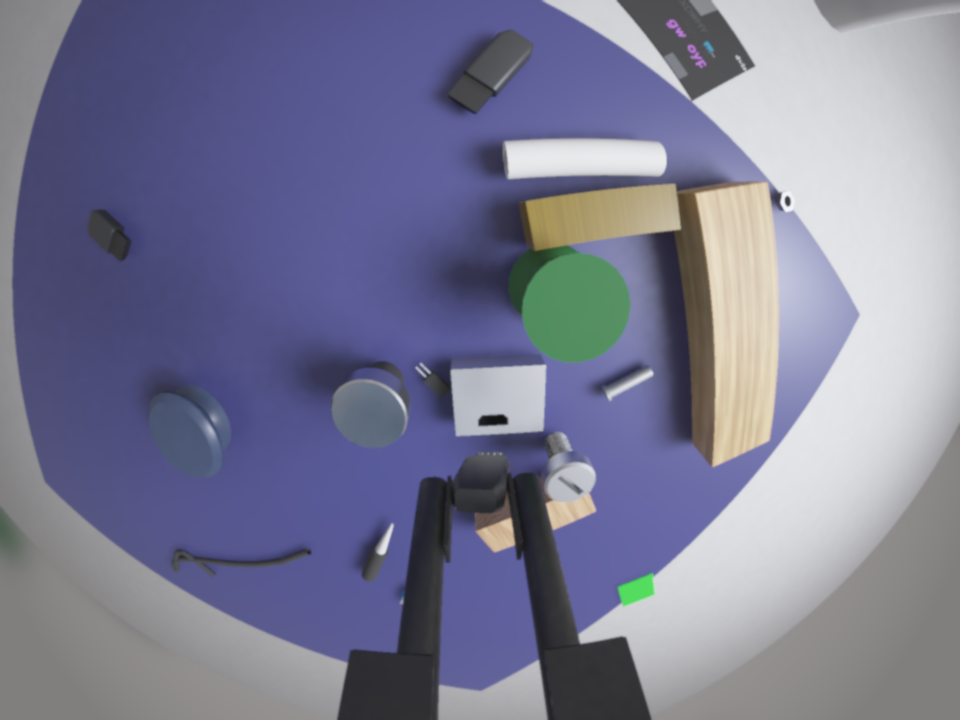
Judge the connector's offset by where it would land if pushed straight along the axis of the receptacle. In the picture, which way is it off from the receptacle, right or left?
left
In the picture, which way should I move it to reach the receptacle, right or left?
right
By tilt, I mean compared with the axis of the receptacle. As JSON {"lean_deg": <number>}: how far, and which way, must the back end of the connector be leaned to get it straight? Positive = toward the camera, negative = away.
{"lean_deg": -20}
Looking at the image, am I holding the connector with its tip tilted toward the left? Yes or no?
No
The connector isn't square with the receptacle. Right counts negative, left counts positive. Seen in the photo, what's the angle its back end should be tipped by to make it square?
-8°
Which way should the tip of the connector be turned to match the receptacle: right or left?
Left
